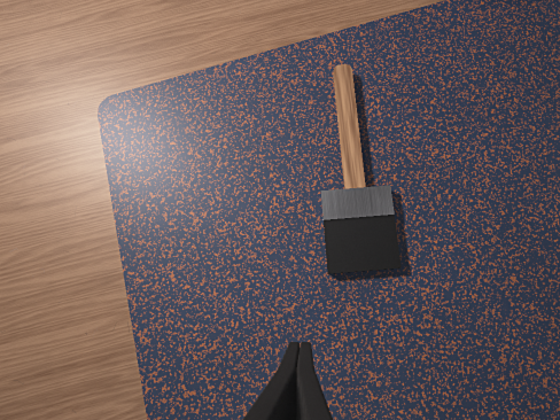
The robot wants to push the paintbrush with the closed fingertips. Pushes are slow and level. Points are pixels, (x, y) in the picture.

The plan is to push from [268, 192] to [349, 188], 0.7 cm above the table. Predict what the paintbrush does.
It slides along with almost no turn.
